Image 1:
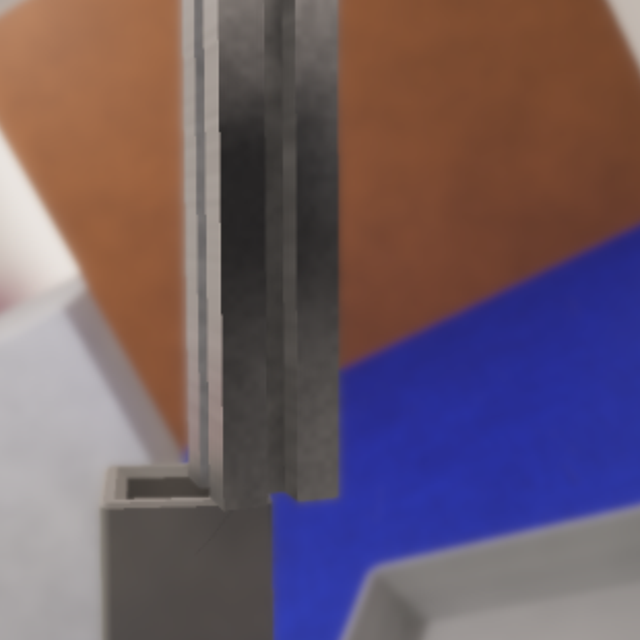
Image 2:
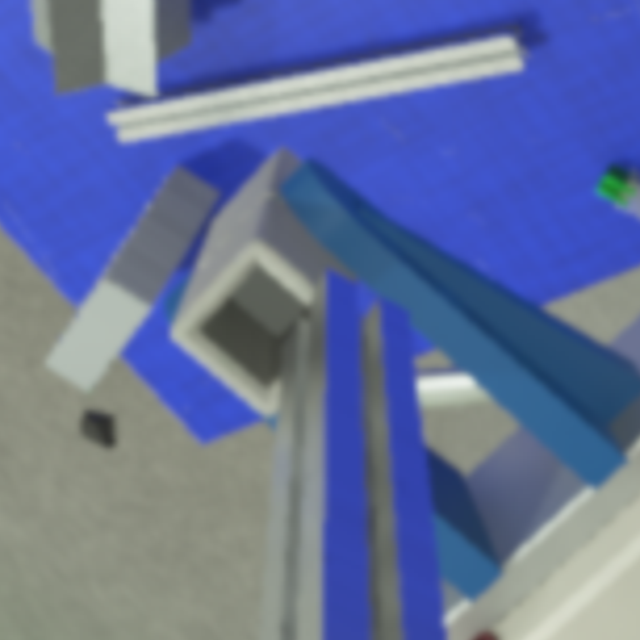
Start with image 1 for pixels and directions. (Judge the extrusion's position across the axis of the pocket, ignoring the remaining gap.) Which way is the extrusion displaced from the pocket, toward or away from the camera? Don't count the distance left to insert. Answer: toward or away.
toward
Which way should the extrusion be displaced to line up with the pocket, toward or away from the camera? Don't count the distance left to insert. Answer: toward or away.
away
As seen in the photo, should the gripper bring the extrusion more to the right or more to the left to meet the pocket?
It should bring it more to the left.
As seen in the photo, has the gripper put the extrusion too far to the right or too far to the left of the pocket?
It has put it too far to the right.
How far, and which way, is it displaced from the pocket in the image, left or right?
6.9 mm right
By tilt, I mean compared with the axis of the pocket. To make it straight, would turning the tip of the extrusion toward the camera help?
Yes
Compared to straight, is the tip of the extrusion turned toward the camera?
No
